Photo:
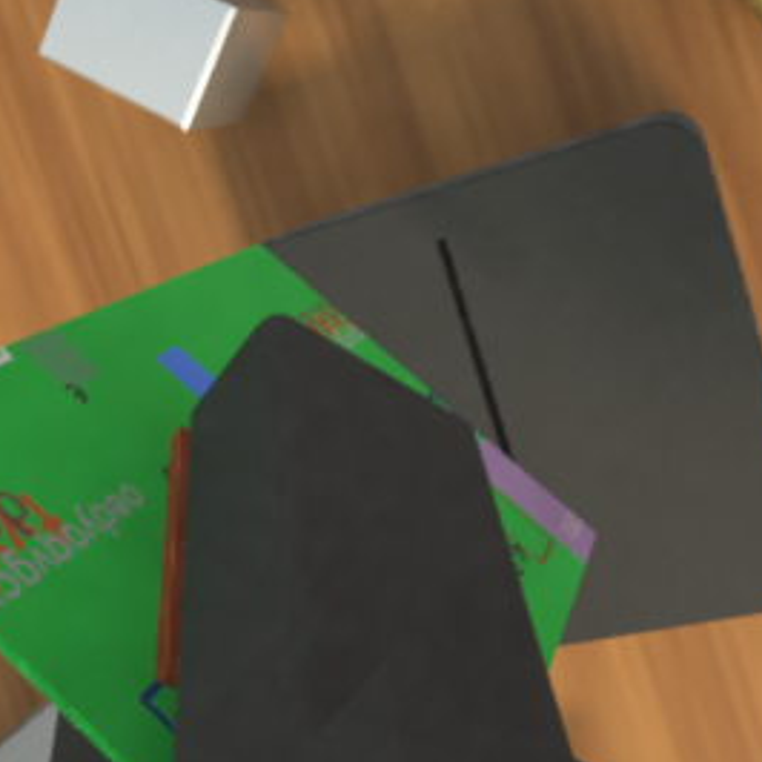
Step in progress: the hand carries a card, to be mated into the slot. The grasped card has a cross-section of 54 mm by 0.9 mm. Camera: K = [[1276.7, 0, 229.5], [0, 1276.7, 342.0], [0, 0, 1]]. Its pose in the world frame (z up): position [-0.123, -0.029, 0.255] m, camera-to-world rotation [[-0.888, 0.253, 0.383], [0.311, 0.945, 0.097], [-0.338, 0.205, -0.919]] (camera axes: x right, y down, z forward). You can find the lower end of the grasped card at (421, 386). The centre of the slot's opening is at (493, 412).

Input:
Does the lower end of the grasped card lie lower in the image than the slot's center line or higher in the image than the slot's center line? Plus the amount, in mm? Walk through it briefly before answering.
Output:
Tip at (421, 386), slot at (493, 412)
Gap along the axis ≈ 35.8 mm
Pushed straight in, it lands at (469, 329)
Its miss has a component of 80.9 px up in the image
Scale that way ≈ 6.52 px/mm
Offset = 80.9 / 6.52 = 12.4 mm
=> Higher, 12.4 mm
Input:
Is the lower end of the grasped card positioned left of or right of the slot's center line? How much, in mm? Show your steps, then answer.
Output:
Tip at (421, 386), slot at (493, 412)
Gap along the axis ≈ 35.8 mm
Pushed straight in, it lands at (469, 329)
Its miss has a component of 27.7 px left
Scale that way ≈ 6.77 px/mm
Offset = 27.7 / 6.77 = 4.1 mm
=> Left, 4.1 mm
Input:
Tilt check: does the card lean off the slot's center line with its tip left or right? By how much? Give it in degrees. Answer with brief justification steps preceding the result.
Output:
Tip at (421, 386)
50 mm back along its center line: (281, 527)
If it were straight, that would be at (305, 523)
The difference has a component of 24.9 px left
At about 11.08 px/mm, that's 24.9 / 11.08 = 2.2 mm
Its rear end leans asin(2.2 / 50) = 3° that way, so its tip points right
=> Right, 3°
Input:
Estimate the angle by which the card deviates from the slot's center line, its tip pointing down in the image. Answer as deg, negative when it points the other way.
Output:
-1
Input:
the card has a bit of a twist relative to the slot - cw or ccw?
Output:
ccw
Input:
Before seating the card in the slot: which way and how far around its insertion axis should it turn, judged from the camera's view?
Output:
clockwise 34°
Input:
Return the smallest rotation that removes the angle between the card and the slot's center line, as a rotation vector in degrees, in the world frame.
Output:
[0, -3, 0]
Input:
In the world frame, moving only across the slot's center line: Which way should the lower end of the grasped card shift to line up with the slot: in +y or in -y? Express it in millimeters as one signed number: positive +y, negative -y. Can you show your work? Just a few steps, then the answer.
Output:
Move right ≈ 4.1 mm, along [-0.94, 0.33, 0.00]
Move down in the image ≈ 12.4 mm, along [0.33, 0.94, 0.00]
y: 4.1 × 0.33 + 12.4 × 0.94 = 13.0 mm
=> 13.0
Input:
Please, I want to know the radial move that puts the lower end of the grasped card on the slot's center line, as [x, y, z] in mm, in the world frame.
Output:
[0.2, 13.1, 0.0]
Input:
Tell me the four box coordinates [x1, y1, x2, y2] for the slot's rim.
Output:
[437, 244, 548, 576]
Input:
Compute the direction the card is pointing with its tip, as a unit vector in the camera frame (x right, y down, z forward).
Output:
[0.38, -0.21, 0.90]
